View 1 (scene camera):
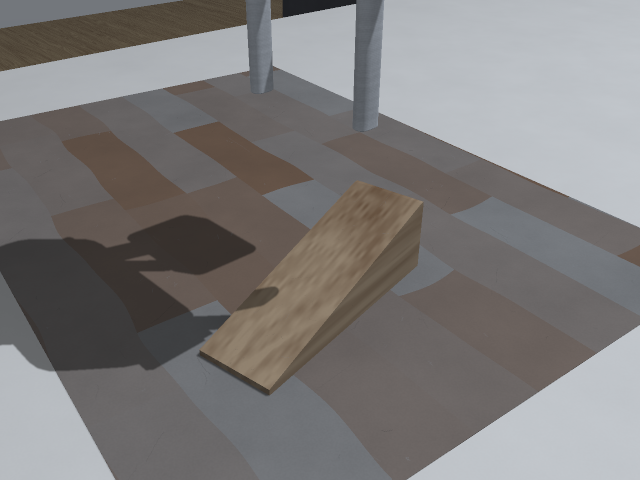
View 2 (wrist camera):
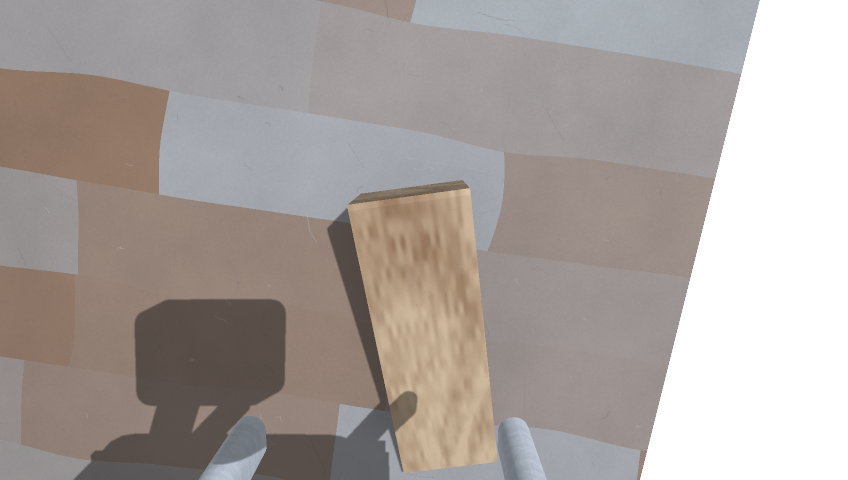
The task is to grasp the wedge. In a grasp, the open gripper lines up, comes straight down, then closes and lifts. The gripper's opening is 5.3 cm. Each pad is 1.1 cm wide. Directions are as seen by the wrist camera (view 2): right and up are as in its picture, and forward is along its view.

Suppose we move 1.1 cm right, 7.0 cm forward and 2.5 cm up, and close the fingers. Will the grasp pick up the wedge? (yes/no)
yes

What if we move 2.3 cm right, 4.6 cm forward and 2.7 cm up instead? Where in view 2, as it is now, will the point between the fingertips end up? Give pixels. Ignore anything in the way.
(466, 298)

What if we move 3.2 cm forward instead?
(390, 397)
